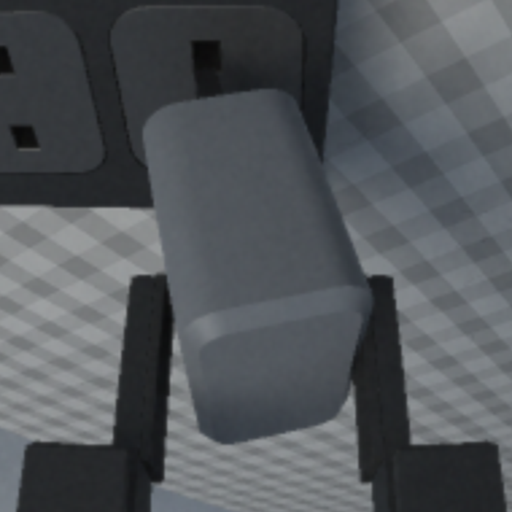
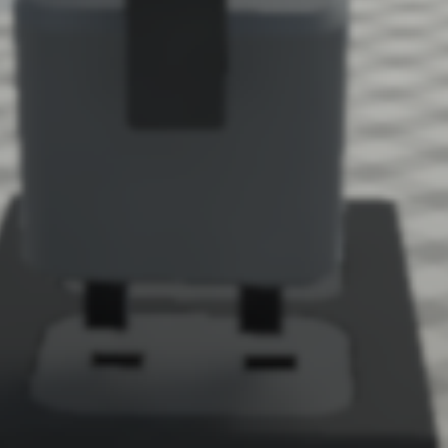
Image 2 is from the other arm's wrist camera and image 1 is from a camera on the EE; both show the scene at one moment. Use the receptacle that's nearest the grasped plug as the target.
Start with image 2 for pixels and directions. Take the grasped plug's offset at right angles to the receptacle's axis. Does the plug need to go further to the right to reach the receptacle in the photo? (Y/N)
Y
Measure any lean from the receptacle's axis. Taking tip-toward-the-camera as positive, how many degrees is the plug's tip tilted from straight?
-15.0 degrees
